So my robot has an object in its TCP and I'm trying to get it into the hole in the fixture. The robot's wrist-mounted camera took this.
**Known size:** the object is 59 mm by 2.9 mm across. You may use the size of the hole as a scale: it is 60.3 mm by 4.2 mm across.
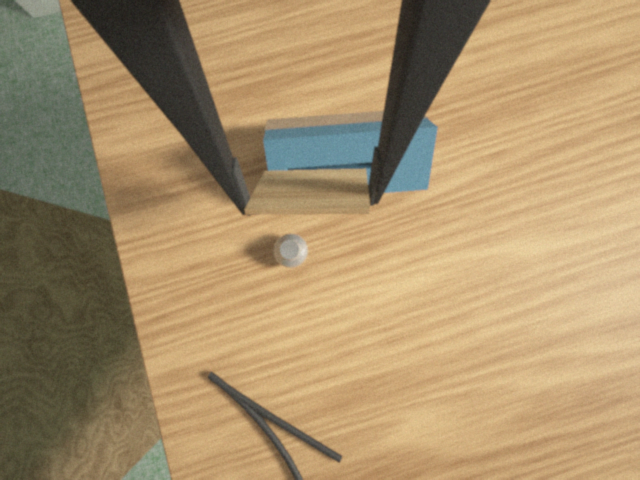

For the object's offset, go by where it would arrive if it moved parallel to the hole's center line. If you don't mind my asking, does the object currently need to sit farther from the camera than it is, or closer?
farther
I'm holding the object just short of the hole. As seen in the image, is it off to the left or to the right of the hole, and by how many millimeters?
To the left, 11.2 mm
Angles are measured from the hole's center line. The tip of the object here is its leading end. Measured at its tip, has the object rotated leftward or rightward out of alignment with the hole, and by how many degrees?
Rightward, 8°
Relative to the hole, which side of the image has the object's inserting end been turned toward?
Right
